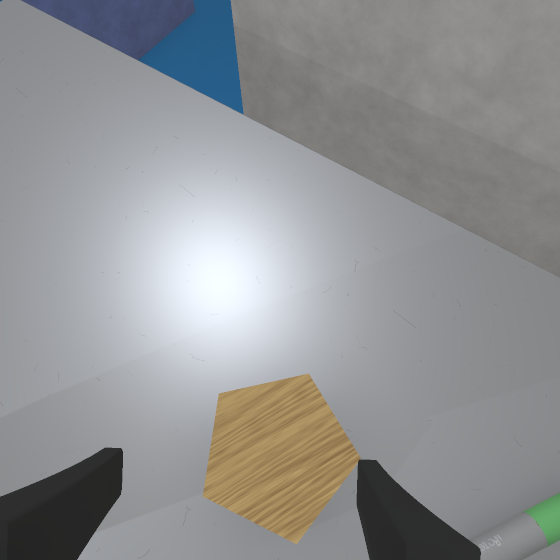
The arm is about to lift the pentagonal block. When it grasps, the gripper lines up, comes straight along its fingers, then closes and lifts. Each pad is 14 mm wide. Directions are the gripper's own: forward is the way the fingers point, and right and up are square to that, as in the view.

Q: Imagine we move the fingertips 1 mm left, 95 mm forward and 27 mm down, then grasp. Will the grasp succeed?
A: No.

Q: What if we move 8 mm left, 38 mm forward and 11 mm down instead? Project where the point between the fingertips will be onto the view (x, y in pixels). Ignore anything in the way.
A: (229, 459)

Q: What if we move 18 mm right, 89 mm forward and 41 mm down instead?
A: (294, 479)

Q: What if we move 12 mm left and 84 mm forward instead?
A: (234, 396)

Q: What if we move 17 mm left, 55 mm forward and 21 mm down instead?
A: (213, 465)
